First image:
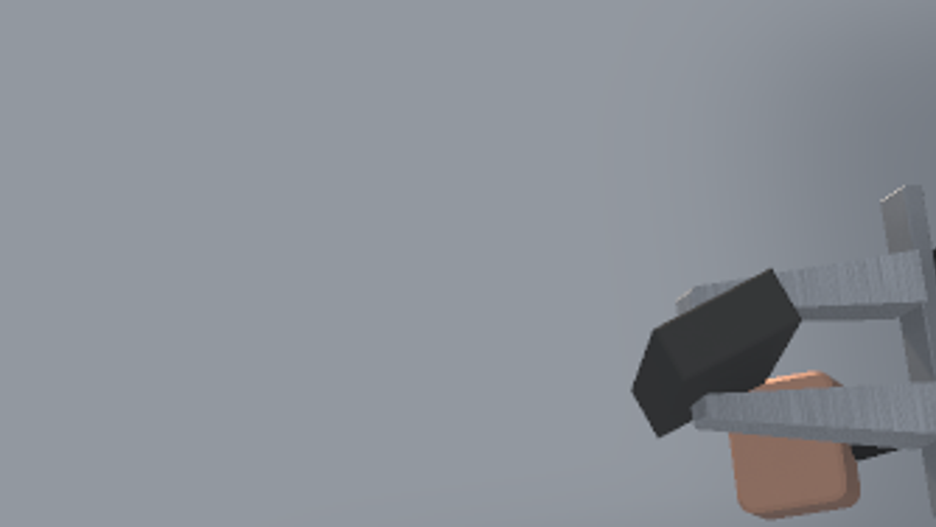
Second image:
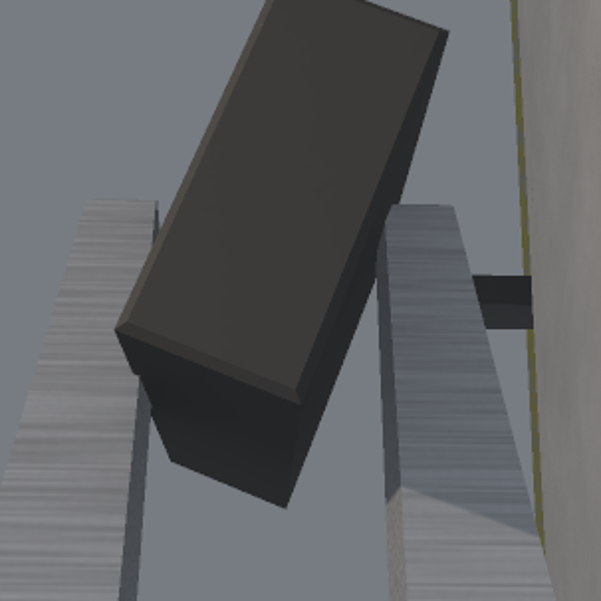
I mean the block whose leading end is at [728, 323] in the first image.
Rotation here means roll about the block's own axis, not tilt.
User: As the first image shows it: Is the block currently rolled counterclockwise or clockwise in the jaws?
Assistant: counterclockwise
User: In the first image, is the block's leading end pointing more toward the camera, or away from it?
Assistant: toward
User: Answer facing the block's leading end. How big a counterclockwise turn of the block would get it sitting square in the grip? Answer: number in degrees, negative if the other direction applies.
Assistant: -21
